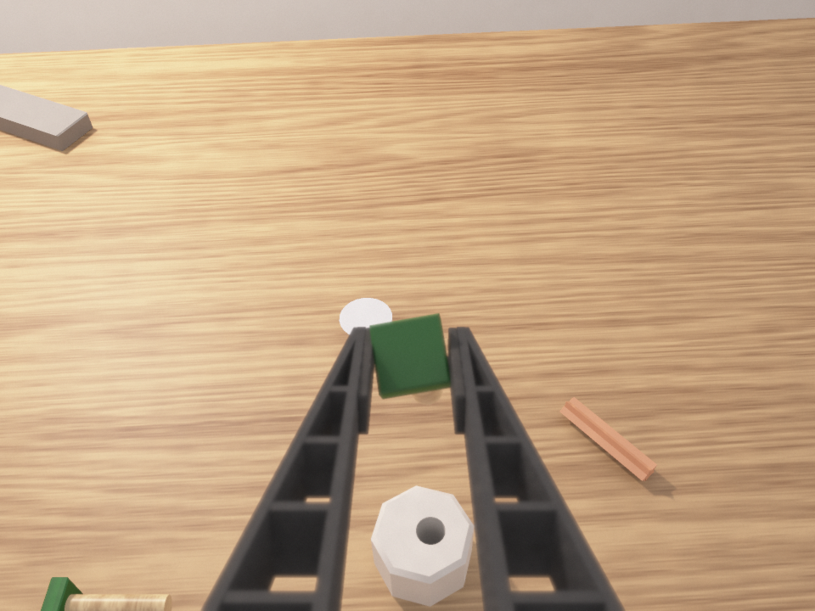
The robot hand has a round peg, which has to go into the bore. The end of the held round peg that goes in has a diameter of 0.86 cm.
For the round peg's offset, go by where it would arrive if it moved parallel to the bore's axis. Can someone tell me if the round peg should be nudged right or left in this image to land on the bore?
It should be nudged right.
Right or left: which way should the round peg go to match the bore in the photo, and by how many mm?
Right, 1 mm
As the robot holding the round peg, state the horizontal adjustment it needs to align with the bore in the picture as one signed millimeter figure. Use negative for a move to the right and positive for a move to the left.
-1 mm
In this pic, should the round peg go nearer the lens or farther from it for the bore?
Farther
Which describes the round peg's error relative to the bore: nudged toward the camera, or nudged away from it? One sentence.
It's nudged toward the camera.
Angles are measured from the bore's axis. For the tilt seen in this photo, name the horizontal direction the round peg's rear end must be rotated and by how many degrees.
Right, 5°
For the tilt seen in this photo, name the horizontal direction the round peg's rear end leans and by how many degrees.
Left, 5°
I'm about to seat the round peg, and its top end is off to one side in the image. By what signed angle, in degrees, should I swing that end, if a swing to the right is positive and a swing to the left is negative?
5°
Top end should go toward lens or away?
away
